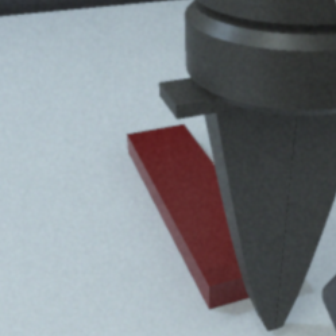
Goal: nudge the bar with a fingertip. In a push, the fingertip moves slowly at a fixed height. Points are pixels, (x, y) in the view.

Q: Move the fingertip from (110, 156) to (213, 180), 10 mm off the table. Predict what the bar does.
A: It slides, and turns clockwise by about 30° (seen from above).
